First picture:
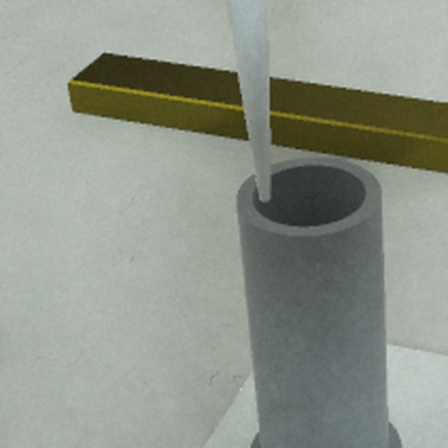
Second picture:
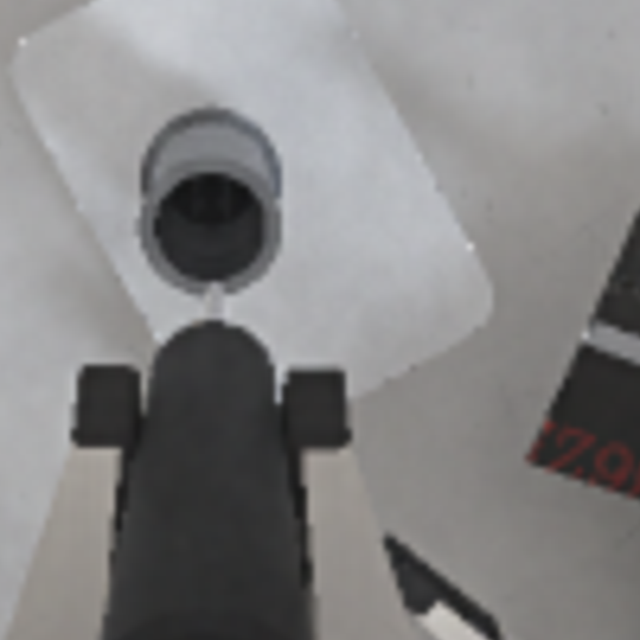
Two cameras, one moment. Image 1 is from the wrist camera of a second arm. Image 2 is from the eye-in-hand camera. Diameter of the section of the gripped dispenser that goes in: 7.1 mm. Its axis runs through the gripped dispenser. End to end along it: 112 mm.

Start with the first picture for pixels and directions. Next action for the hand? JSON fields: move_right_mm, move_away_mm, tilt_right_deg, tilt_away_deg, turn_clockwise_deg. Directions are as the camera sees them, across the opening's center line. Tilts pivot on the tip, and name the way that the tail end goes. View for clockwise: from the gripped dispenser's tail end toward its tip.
{"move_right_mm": 5.5, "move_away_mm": 4.8, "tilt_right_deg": 0, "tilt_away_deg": 0, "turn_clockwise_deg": 0}
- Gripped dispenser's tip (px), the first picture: (265, 198)
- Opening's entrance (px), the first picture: (309, 194)
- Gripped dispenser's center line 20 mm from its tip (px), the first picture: (251, 50)
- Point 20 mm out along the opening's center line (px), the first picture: (300, 52)
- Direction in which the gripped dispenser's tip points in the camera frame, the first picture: [0.03, 0.86, 0.52]
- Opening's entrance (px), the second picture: (210, 227)
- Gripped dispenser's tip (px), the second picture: (215, 286)
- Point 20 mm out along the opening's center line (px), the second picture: (210, 256)
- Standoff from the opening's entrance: 3.0 mm
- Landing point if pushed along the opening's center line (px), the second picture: (215, 282)
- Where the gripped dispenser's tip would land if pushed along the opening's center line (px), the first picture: (267, 218)
